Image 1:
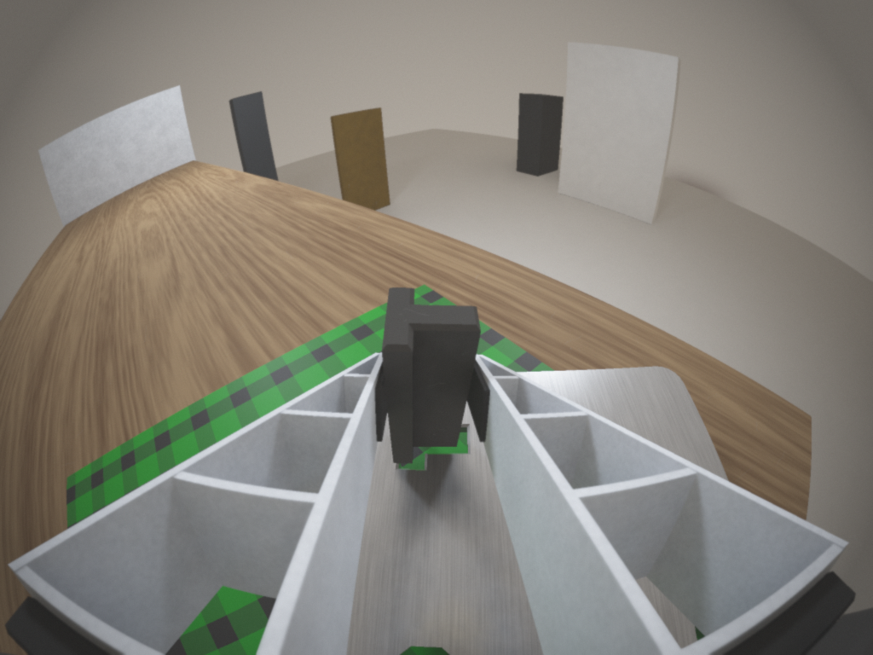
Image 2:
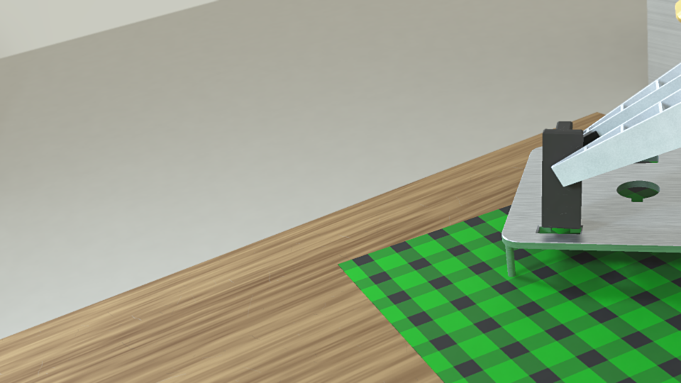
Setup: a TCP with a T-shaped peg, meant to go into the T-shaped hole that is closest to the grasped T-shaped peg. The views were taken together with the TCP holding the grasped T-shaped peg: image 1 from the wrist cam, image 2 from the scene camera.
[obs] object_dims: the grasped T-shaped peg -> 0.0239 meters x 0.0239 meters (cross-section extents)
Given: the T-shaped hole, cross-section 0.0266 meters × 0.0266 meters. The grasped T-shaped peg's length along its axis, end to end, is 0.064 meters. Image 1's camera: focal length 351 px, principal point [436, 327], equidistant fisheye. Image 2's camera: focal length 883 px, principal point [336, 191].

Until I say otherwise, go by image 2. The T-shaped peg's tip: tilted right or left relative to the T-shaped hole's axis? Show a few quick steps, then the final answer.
Tip at [562, 221]
50 mm back along its center line: [563, 147]
If it were straight, that would be at [557, 150]
The difference has a component of 6.0 px right
At about 1.66 px/mm, that's 6.0 / 1.66 = 3.6 mm
Its upper end leans asin(3.6 / 50) = 4° that way, so its tip points left
Answer: Left

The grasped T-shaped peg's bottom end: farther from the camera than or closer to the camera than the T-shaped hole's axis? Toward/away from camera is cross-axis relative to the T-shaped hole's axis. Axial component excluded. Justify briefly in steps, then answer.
Image 2: tip at [562, 221], T-shaped hole at [560, 223]
Image 1: tip at [425, 437], T-shaped hole at [434, 438]
Let g be the gap along the axis, d the offset away from image 2's camera, and s the offset to the right in image 2
s ≈ 0.7 mm
In image 2 it looks 0.9 mm out along the axis: 0.88 g + 0.47 d = 0.9
In image 1 it looks -3.5 mm across the axis (right is positive): 1.0 d + 0.04 s = -3.5
Solving: g = 2.9 mm, d = -3.5 mm
Answer: Closer

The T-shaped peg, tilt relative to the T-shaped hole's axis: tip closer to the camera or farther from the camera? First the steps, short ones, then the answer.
Tip at [562, 221]
50 mm back along its center line: [563, 147]
If it were straight, that would be at [557, 150]
The difference has a component of 2.7 px farther from the camera
At about 0.64 px/mm, that's 2.7 / 0.64 = 4.2 mm
Its upper end leans asin(4.2 / 50) = 5° that way, so its tip points closer to the camera
Answer: Closer

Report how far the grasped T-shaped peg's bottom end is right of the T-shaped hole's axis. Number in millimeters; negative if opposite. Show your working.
Tip at [562, 221], T-shaped hole at [560, 223]
Gap along the axis ≈ 2.9 mm
Pushed straight in, it lands at [562, 225]
Its miss has a component of 1.2 px right
Scale that way ≈ 1.6 px/mm
Offset = 1.2 / 1.6 = 0.7 mm
Answer: +0.7

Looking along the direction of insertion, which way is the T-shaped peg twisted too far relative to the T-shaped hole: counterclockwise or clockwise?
counterclockwise

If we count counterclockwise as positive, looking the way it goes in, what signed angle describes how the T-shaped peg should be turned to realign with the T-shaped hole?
-3°

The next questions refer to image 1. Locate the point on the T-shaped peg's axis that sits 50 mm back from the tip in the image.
[430, 351]

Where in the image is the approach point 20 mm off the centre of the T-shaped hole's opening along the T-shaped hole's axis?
[431, 409]

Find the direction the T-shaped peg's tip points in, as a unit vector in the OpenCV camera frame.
[-0.05, 0.72, 0.69]

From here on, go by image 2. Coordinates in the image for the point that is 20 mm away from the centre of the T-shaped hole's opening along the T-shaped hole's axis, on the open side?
[559, 195]

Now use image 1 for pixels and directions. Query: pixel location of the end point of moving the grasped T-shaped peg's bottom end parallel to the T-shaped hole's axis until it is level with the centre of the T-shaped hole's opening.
[425, 441]

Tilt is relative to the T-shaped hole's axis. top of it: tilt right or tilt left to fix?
left
